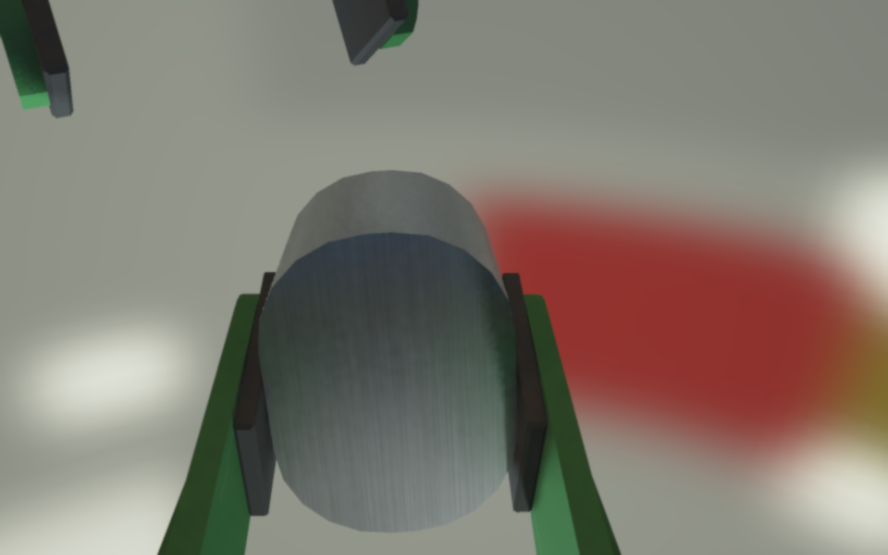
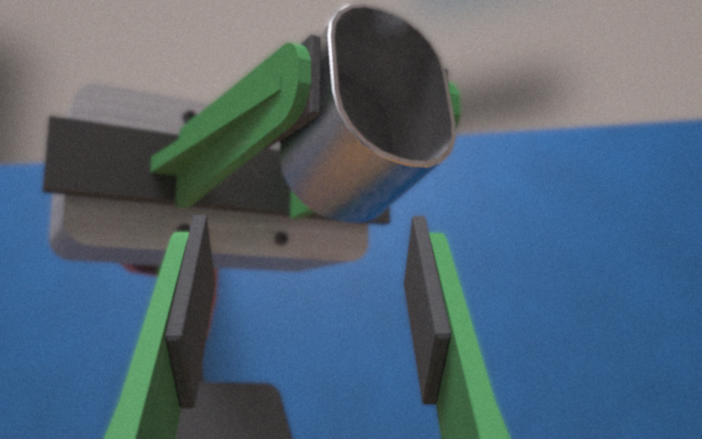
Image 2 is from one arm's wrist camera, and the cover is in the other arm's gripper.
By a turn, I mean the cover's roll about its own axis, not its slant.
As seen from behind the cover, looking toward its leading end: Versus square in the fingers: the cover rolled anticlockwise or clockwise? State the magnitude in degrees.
anticlockwise, 4.4°
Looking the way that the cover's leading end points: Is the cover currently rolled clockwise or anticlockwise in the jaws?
anticlockwise
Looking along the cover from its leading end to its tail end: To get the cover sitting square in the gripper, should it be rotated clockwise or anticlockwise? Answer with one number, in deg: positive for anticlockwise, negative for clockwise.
4.4
